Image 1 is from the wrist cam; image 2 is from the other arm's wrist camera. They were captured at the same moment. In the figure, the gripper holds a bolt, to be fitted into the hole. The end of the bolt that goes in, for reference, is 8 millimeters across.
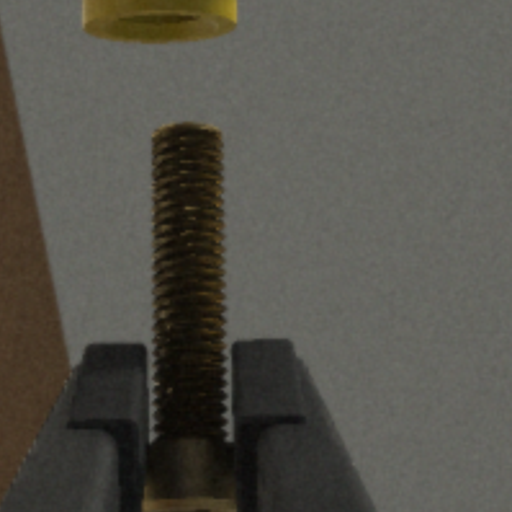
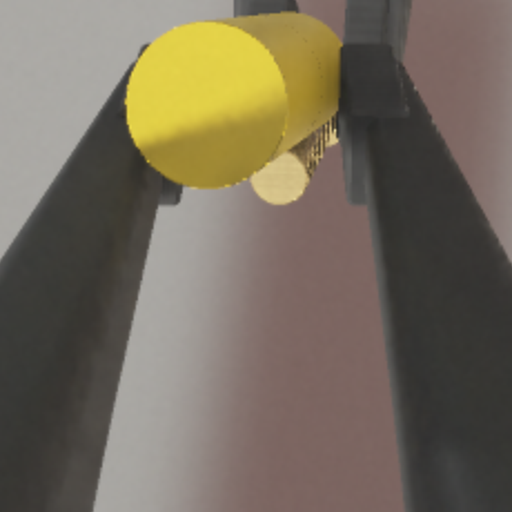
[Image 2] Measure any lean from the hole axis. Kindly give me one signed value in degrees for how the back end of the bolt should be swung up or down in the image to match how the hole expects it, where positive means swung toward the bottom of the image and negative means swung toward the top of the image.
+10.5°

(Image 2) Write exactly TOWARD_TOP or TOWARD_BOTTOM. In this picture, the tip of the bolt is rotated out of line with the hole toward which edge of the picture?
TOWARD_BOTTOM

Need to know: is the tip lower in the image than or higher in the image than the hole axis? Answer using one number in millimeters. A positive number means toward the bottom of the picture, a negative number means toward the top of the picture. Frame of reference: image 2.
+14.1

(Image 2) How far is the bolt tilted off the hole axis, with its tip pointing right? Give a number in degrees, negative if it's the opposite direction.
-0.9
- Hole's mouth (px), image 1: [159, 27]
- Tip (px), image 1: [187, 133]
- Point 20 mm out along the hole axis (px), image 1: [163, 229]
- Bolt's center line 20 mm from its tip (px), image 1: [189, 317]
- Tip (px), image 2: [278, 177]
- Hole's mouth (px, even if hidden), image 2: [289, 73]
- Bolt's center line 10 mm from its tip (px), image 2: [291, 154]
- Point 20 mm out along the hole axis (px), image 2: [312, 64]
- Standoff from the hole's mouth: 8.5 mm
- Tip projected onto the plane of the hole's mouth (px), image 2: [266, 186]
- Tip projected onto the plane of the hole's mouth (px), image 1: [185, 55]
